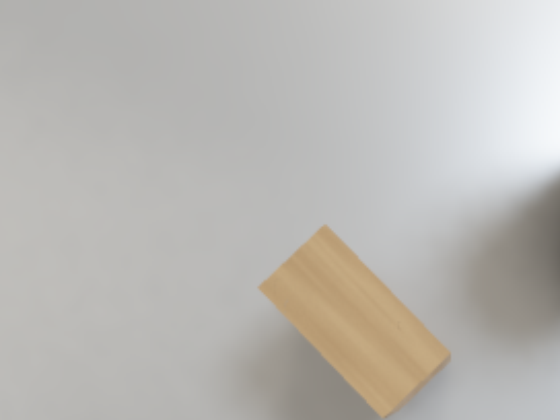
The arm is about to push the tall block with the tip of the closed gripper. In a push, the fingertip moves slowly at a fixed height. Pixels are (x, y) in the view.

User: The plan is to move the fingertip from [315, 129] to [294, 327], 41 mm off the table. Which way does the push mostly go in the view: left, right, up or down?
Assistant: down

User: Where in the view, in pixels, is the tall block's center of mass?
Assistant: [367, 329]

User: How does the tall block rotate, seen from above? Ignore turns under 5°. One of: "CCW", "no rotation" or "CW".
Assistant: CCW
